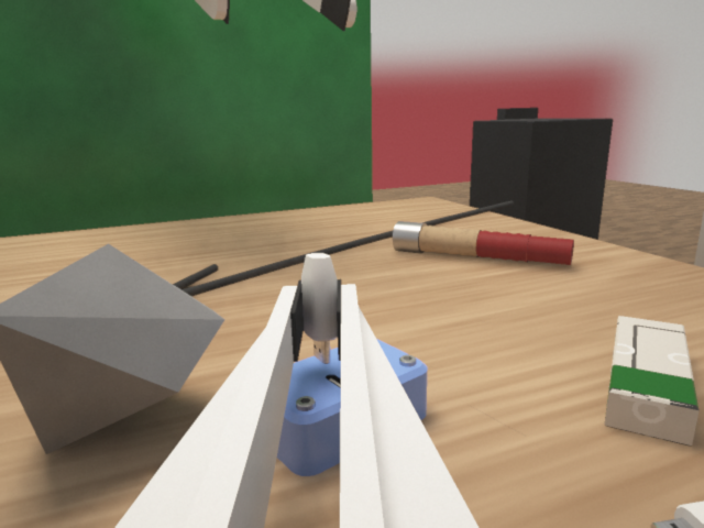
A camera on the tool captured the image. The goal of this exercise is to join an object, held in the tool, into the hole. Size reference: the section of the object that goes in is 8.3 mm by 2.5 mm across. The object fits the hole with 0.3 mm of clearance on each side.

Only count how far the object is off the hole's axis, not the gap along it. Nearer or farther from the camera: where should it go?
nearer
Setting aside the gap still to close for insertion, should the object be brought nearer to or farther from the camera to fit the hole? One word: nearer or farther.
nearer
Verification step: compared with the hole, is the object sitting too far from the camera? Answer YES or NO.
YES
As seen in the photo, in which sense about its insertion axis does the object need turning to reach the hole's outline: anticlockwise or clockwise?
anticlockwise
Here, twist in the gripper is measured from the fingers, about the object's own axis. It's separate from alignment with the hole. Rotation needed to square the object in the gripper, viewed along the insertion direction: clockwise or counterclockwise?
Clockwise
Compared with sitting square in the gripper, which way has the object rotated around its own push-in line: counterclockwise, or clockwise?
It has rotated counterclockwise, by 24 degrees.
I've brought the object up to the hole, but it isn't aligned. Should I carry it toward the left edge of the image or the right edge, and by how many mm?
The right edge, 4 mm
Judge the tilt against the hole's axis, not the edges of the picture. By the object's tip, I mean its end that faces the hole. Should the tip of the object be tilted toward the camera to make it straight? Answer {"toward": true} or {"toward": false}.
{"toward": false}
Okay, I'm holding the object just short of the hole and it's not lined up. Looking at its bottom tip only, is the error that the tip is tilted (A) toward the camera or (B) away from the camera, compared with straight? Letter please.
A
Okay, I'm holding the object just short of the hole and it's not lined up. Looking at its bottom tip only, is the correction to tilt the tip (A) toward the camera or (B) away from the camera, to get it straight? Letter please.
B
